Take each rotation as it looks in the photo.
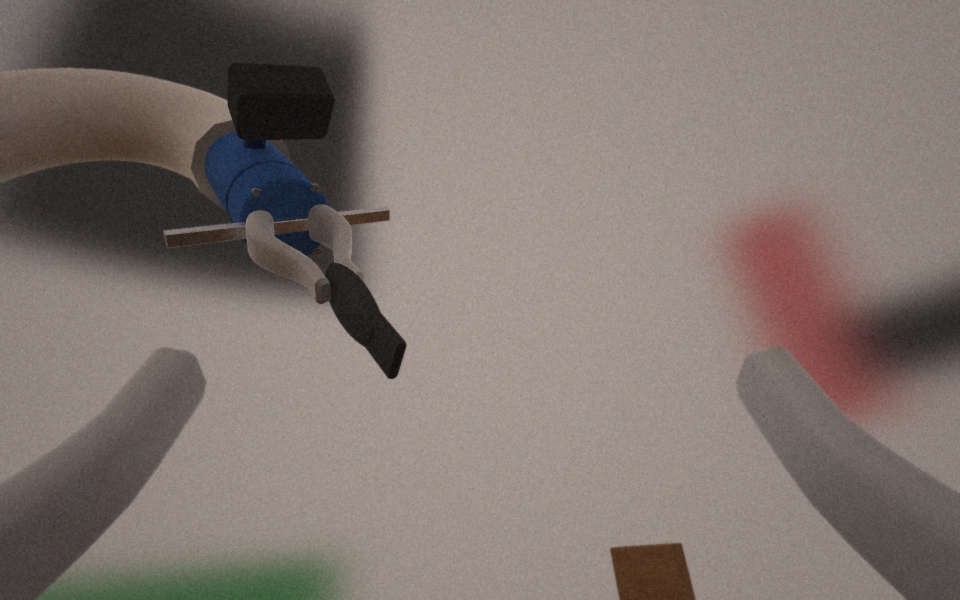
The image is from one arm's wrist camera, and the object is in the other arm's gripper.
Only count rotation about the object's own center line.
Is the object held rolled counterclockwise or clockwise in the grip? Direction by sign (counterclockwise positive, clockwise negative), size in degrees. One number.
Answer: -13
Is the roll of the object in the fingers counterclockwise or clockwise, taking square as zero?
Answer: Clockwise
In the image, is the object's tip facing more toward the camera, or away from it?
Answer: Toward
